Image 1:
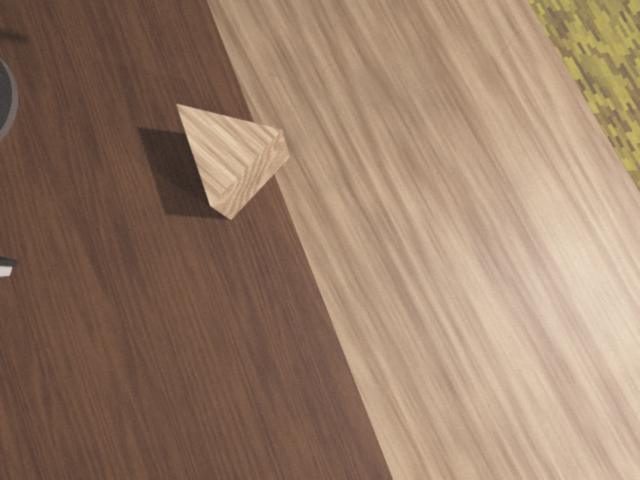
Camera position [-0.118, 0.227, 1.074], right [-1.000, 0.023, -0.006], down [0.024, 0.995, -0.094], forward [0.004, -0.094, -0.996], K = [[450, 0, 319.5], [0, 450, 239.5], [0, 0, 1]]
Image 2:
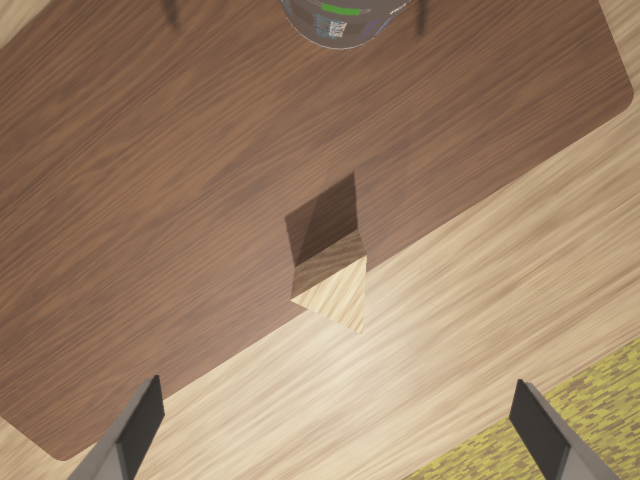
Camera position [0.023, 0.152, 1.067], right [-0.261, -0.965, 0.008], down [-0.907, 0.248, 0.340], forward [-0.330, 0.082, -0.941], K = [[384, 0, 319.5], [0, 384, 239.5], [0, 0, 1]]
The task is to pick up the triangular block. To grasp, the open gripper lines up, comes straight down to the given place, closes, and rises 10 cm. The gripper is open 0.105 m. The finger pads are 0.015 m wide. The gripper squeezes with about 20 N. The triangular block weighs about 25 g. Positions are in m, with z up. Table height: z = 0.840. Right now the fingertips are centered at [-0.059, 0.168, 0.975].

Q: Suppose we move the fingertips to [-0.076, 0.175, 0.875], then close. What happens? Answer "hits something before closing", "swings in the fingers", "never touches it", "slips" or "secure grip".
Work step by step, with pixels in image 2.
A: Open fingertips: [230, 292] and [417, 294]
Their height above the table: 0.035 m
Way in: clear.
The fingers overlap it by 0.008 m from their tips.
Width at the pads: 0.039 m
Once gripped, the pads press on it head-on.
Weight: about 25 g
Center of mass: [337, 280], 0.006 m horizontally from the middle of where it's gripped
The pads can hold that.
Answer: secure grip

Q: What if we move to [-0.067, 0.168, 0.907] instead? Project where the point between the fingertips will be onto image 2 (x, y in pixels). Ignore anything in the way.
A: [334, 304]

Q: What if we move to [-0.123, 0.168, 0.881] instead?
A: [356, 364]
